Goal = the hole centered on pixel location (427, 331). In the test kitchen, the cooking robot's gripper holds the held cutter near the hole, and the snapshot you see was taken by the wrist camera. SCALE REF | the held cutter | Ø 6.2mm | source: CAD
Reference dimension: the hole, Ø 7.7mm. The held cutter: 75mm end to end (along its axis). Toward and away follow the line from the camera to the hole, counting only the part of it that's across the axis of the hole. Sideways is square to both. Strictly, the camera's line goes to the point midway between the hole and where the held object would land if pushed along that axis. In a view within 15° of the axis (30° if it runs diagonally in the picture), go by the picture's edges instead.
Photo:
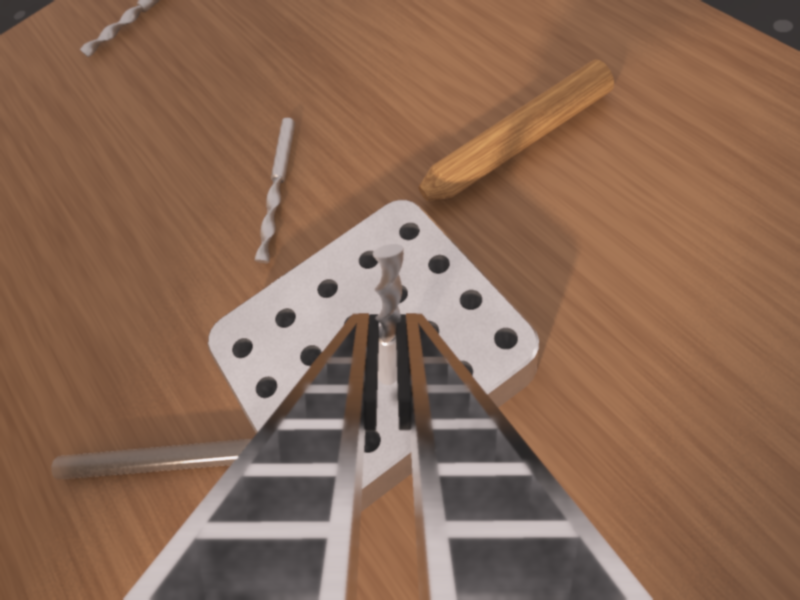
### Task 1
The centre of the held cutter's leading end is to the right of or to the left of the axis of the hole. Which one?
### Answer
left

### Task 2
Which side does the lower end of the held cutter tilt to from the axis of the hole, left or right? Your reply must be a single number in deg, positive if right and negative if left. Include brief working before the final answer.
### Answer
Lower end at (388, 376)
50 mm back along its center line: (388, 306)
If it were straight, that would be at (347, 305)
The difference has a component of 37.2 px right
At about 4.29 px/mm, that's 37.2 / 4.29 = 8.7 mm
Its tail end leans asin(8.7 / 50) = 10° that way, so its lower end points left
So: -10

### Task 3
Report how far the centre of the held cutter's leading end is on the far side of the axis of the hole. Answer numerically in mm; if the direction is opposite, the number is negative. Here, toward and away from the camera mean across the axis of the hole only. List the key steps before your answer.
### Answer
Lower end at (388, 376), hole at (427, 331)
Gap along the axis ≈ 9.7 mm
Pushed straight in, it lands at (393, 386)
Its miss has a component of 36.3 px to the near side
Scale that way ≈ 2.84 px/mm
Offset = 36.3 / 2.84 = 12.8 mm
So: -12.8

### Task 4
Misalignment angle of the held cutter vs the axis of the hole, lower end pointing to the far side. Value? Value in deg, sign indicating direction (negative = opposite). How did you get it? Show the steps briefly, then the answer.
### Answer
Lower end at (388, 376)
50 mm back along its center line: (388, 306)
If it were straight, that would be at (347, 305)
The difference has a component of 15.2 px to the near side
At about 3.75 px/mm, that's 15.2 / 3.75 = 4.1 mm
Its tail end leans asin(4.1 / 50) = 5° that way, so its lower end points to the far side
So: +5
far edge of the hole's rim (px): (423, 321)
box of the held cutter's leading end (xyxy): [380, 368, 396, 383]
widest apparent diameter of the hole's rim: 23 px
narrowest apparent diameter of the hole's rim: 21 px
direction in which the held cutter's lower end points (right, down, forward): [-0.01, 0.44, 0.90]
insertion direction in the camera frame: [0.18, 0.44, 0.88]
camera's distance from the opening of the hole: 20.1 cm
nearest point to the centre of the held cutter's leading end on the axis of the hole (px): (423, 319)
